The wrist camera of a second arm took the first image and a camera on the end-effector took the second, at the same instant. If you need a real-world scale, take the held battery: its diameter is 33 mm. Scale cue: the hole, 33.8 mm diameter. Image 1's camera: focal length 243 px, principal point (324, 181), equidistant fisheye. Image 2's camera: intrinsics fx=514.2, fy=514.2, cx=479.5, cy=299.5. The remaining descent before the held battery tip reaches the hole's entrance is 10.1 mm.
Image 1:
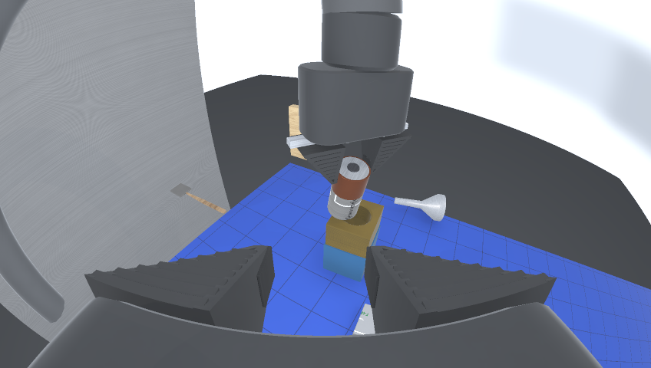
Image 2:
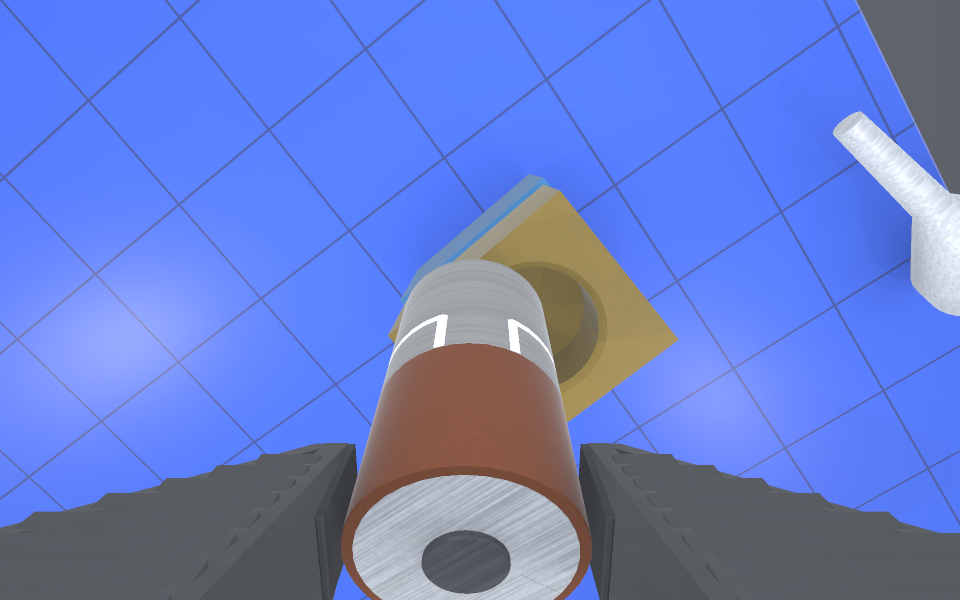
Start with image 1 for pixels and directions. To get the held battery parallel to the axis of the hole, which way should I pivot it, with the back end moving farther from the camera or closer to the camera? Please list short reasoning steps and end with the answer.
Leading end at (342, 207)
50 mm back along its center line: (351, 176)
If it were straight, that would be at (345, 169)
The difference has a component of 5.4 px closer to the camera
At about 0.58 px/mm, that's 5.4 / 0.58 = 9.3 mm
Its back end leans asin(9.3 / 50) = 11° that way, so its leading end points farther from the camera
Answer: Farther
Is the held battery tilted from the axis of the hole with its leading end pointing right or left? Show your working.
Leading end at (342, 207)
50 mm back along its center line: (351, 176)
If it were straight, that would be at (345, 169)
The difference has a component of 6.1 px right
At about 1.05 px/mm, that's 6.1 / 1.05 = 5.8 mm
Its back end leans asin(5.8 / 50) = 7° that way, so its leading end points left
Answer: Left
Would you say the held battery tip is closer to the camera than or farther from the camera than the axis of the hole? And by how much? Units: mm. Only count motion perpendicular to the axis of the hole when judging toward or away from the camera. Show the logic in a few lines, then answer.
Image 1: leading end at (342, 207), hole at (356, 213)
Image 2: leading end at (473, 322), hole at (534, 332)
Let g be the gap along the axis, d the offset away from image 1's camera, and s the offset to the right in image 1
s ≈ -16.2 mm
In image 1 it looks 4.4 mm out along the axis: 0.73 g + 0.68 d + 0.03 s = 4.4
In image 2 it looks -6.5 mm out along the axis: 0.34 g - 0.58 d + 0.74 s = -6.5
Solving: g = 10.0 mm, d = -3.6 mm
Answer: 3.6 mm closer
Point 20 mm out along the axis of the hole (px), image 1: (358, 200)
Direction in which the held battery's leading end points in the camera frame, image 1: [-0.11, 0.67, 0.73]
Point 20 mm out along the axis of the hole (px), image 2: (544, 361)
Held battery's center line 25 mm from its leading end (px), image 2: (471, 388)
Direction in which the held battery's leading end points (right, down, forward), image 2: [0.01, -0.47, 0.88]
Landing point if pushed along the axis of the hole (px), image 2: (474, 310)
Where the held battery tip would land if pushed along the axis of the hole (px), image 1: (341, 214)
